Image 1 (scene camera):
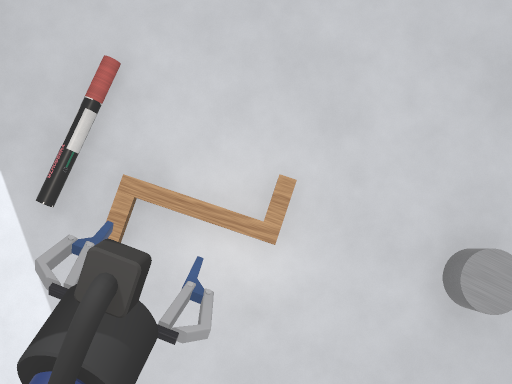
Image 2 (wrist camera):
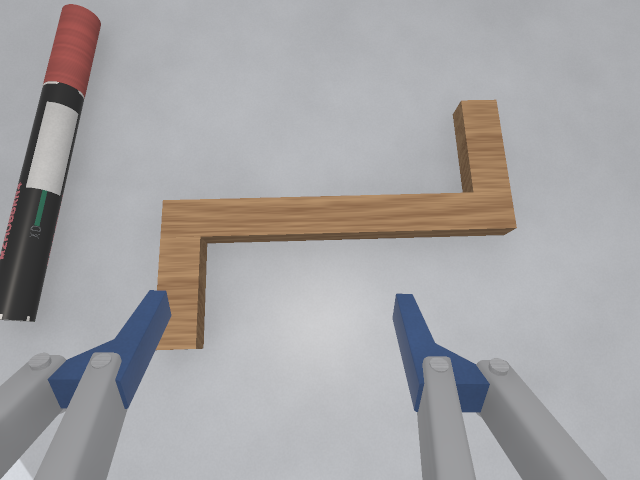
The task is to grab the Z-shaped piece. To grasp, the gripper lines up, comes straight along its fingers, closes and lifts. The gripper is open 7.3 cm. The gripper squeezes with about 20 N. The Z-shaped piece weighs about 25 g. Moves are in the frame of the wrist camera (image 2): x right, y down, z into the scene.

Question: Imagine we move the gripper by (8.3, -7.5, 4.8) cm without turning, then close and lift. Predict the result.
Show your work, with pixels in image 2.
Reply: Open fingertips: (397, 116) and (561, 119)
Their height above the table: 1.0 cm
Way in: clear.
The fingers overlap it by 0.7 cm from their tips.
Width at the pads: 1.5 cm
Once gripped, the pads press on it head-on.
Weight: about 25 g
Center of mass: (338, 218)
The pads can hold that.
Answer: It's held firmly, and lifts cleanly.

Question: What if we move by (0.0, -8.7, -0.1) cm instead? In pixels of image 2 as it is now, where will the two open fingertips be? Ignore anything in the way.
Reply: (168, 32) and (394, 38)

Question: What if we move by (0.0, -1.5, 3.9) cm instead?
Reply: (203, 254) and (377, 256)
